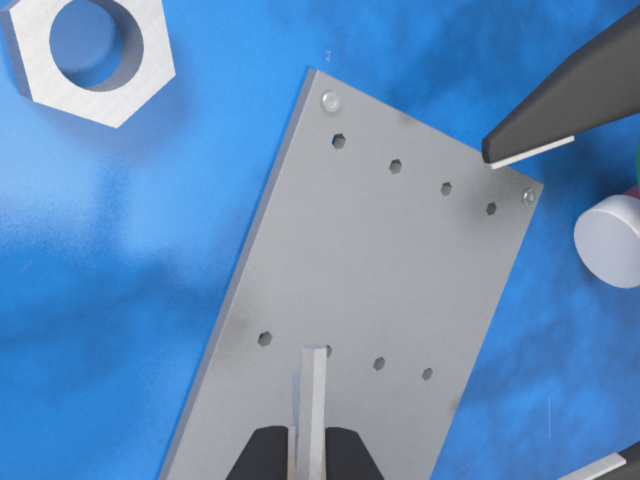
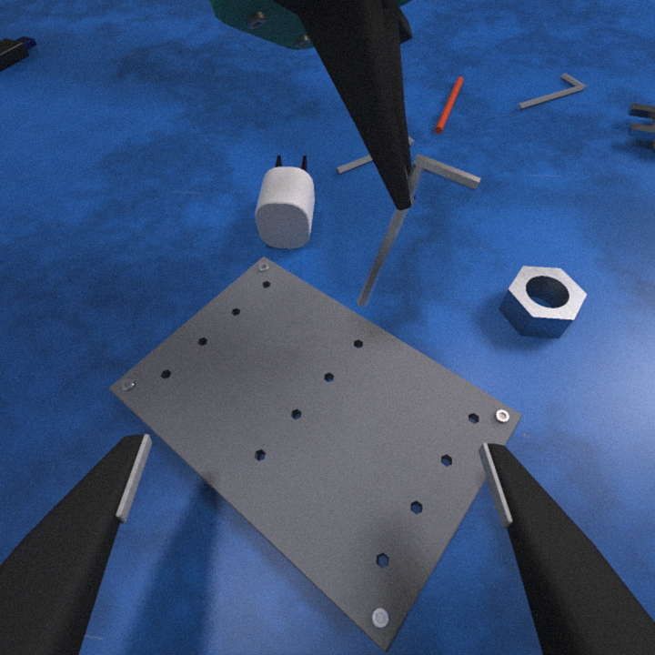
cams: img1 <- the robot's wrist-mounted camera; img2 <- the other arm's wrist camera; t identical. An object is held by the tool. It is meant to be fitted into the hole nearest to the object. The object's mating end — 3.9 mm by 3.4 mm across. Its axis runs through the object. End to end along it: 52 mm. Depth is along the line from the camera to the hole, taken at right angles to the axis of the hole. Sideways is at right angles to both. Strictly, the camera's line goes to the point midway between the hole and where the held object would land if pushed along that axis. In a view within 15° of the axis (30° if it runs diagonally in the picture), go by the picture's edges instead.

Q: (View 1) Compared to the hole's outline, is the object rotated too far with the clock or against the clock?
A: against
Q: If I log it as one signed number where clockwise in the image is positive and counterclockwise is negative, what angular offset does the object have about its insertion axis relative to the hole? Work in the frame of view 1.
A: -18°
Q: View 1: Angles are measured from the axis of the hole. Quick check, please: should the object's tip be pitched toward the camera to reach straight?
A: Yes
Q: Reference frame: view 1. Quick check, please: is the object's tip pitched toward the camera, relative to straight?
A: No
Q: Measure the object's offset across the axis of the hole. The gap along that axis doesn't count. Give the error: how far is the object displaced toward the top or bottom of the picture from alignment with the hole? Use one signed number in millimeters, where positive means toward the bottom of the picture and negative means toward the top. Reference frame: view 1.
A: +2.1 mm
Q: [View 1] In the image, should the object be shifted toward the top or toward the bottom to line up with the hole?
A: Toward the top
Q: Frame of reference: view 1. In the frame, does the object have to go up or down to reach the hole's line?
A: It has to go up in the frame.
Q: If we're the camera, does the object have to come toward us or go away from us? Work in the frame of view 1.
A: away from us
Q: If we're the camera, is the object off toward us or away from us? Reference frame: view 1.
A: toward us
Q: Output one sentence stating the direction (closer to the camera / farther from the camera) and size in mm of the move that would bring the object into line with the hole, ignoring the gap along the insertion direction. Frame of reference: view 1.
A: Move it 2.0 mm farther from the camera.
